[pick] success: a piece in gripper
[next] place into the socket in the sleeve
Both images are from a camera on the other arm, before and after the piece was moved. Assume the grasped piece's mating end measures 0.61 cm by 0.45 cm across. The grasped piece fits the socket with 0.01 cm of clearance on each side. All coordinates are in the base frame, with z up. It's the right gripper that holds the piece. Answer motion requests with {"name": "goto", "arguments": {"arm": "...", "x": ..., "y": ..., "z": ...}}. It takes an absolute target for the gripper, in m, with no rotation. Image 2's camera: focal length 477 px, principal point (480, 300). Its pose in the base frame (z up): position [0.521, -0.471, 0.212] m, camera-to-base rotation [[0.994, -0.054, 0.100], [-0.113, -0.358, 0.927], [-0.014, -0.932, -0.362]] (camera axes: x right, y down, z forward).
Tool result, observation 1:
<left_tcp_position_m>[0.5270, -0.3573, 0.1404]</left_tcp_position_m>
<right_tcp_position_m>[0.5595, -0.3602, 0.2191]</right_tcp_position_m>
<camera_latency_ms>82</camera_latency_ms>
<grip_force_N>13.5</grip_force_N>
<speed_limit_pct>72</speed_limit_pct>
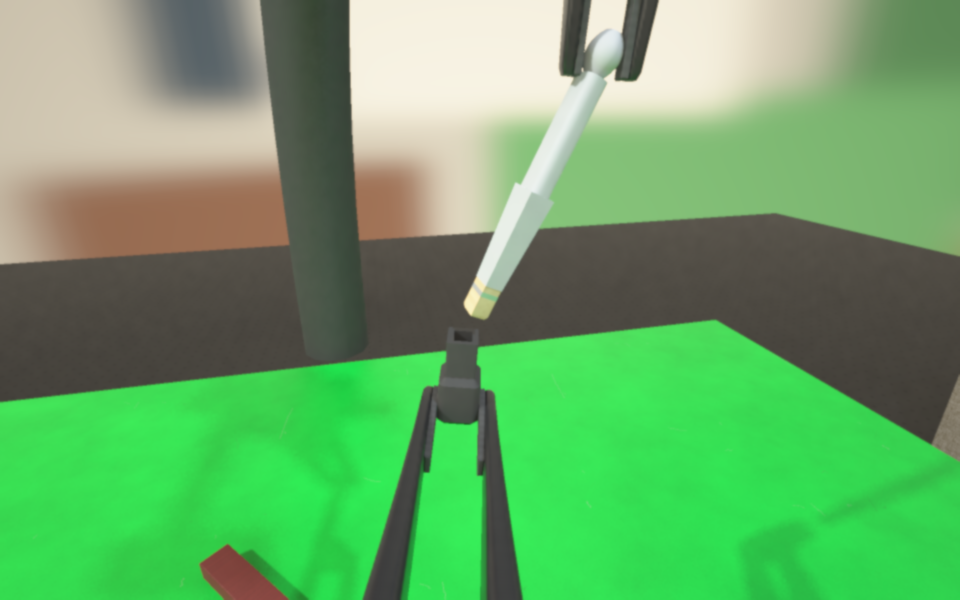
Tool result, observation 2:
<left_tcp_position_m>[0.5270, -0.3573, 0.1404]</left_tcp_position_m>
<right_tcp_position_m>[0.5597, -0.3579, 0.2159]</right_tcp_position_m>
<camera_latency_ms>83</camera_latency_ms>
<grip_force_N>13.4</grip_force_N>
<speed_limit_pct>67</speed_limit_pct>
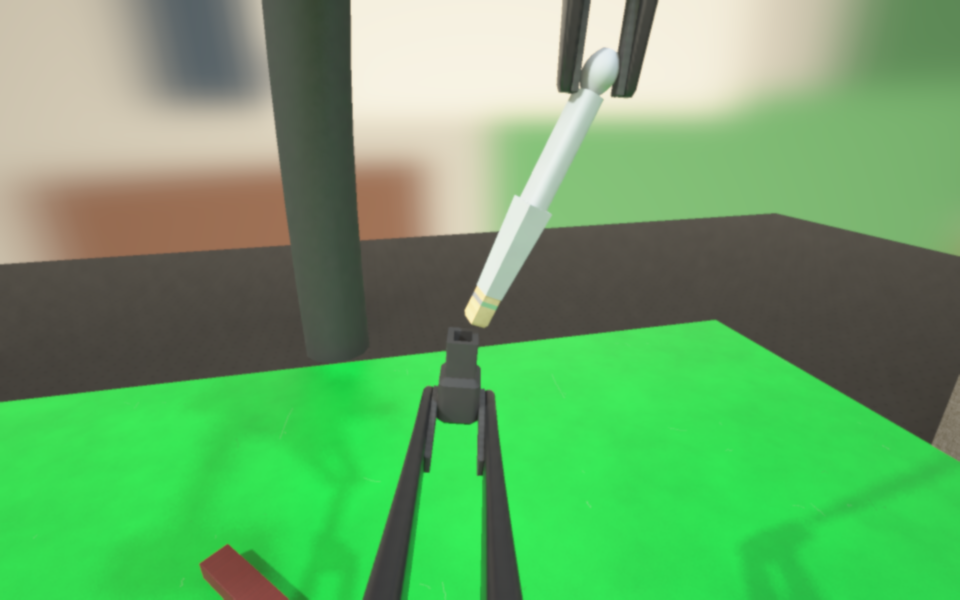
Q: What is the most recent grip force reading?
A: 13.4 N

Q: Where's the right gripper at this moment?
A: [0.5597, -0.3579, 0.2159]

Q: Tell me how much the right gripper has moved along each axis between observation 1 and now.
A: [0.0002, 0.0023, -0.0032]

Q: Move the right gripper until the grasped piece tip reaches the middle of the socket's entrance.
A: {"name": "goto", "arguments": {"arm": "right", "x": 0.5565, "y": -0.3600, "z": 0.2130}}
